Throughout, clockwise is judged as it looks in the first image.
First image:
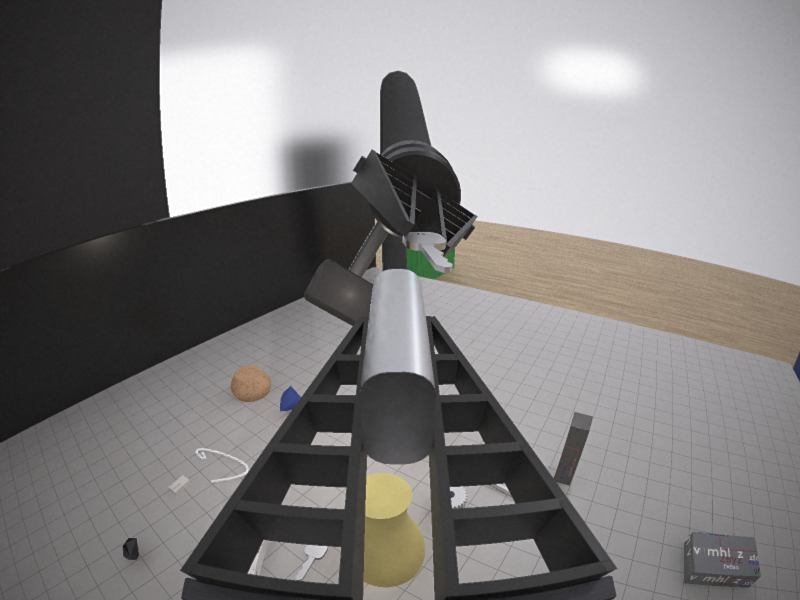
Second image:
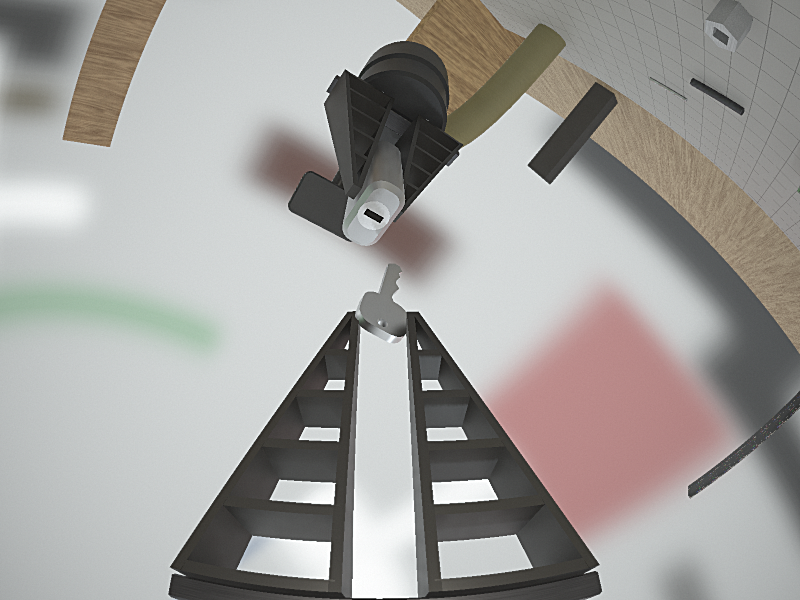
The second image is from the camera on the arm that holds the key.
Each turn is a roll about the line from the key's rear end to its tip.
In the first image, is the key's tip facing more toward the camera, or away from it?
toward
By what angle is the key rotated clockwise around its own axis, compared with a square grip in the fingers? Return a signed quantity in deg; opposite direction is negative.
-29.4
